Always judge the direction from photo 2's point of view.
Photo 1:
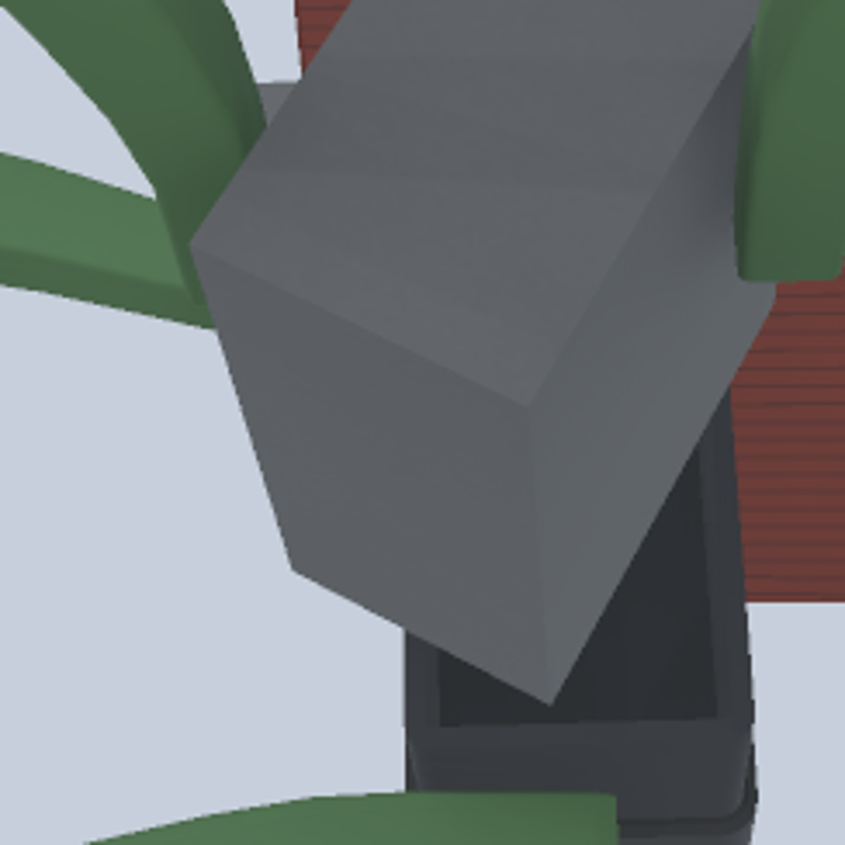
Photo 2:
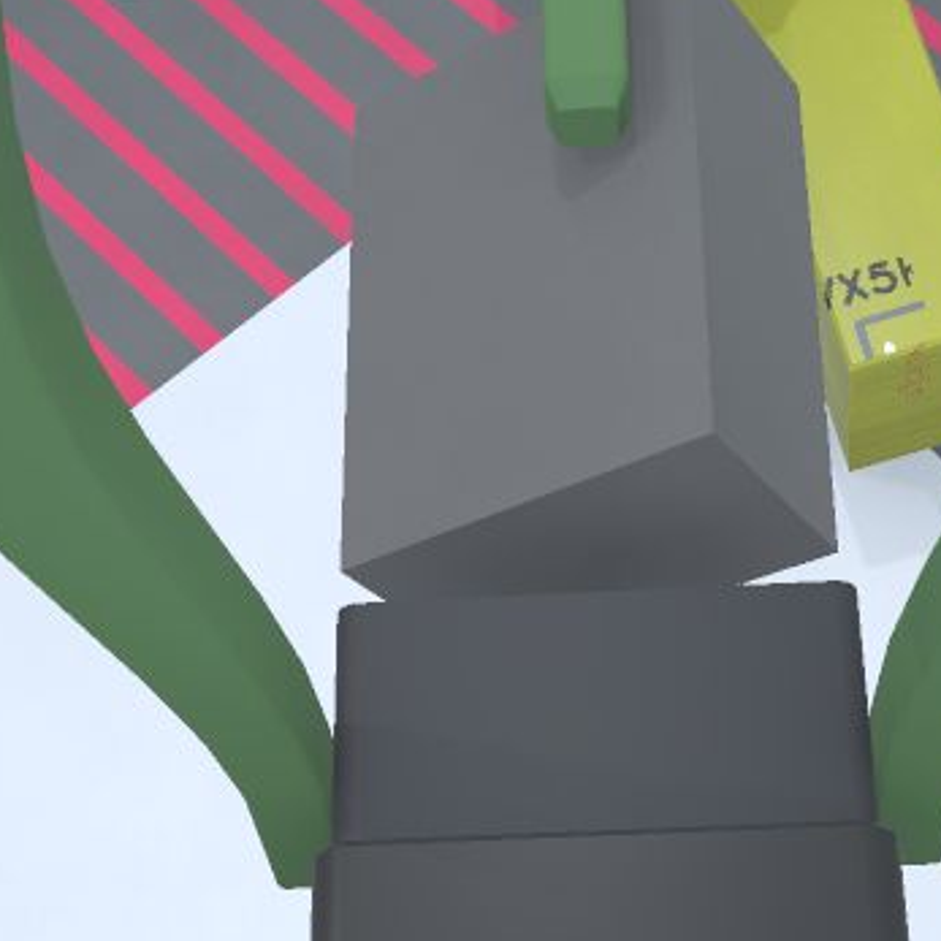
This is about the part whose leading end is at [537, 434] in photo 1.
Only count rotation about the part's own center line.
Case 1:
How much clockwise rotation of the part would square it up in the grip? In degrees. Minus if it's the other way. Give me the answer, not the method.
30
